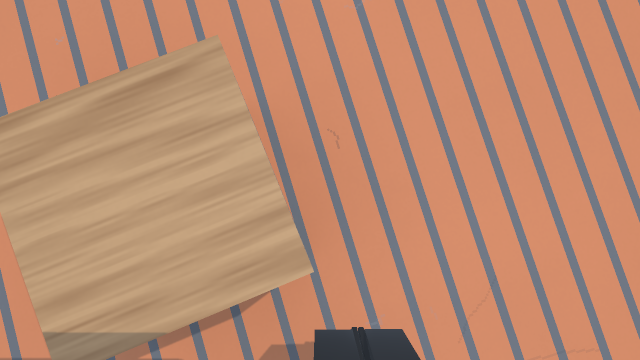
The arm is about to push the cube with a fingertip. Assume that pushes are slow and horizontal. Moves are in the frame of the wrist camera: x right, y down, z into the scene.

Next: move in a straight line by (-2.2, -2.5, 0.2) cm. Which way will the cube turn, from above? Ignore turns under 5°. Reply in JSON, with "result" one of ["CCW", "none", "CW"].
{"result": "CCW"}

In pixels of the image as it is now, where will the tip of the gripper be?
(239, 213)

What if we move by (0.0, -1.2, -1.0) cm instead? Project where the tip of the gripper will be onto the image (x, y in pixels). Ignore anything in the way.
(361, 293)

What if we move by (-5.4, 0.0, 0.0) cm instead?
(63, 346)
